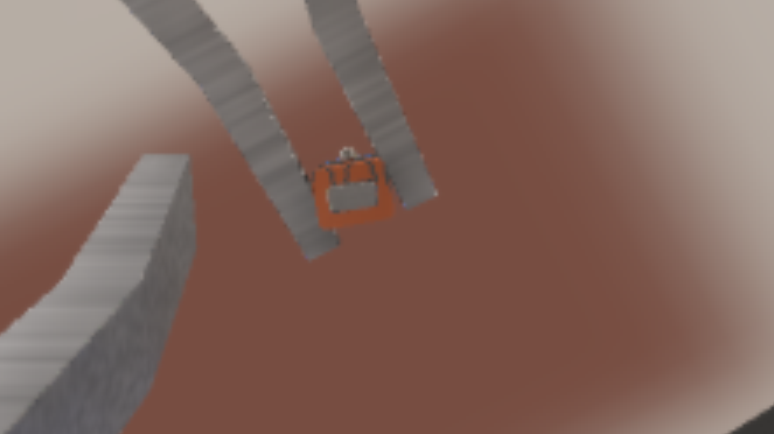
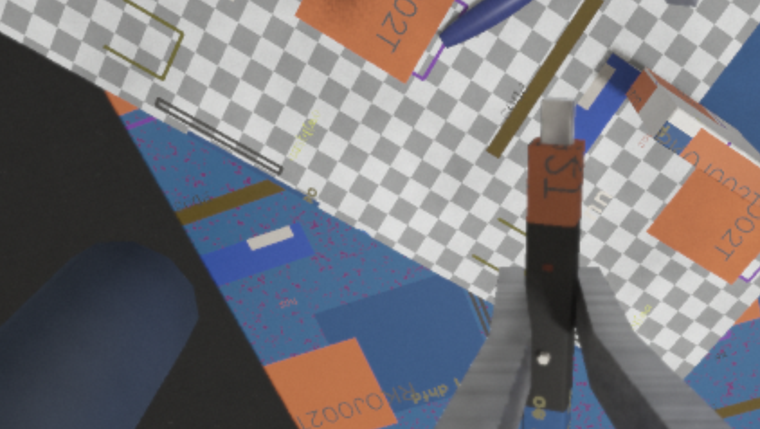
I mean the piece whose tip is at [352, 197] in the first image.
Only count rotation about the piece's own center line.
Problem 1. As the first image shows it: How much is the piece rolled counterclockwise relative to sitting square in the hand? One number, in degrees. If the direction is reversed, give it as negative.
-18

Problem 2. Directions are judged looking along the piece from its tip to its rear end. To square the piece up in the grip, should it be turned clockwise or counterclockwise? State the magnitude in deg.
18° counterclockwise

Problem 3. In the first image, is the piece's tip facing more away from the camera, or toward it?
toward

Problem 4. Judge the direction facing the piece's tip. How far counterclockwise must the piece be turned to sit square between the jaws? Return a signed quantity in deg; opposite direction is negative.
18

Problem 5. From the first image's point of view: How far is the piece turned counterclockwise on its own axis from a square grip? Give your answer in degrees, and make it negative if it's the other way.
-18
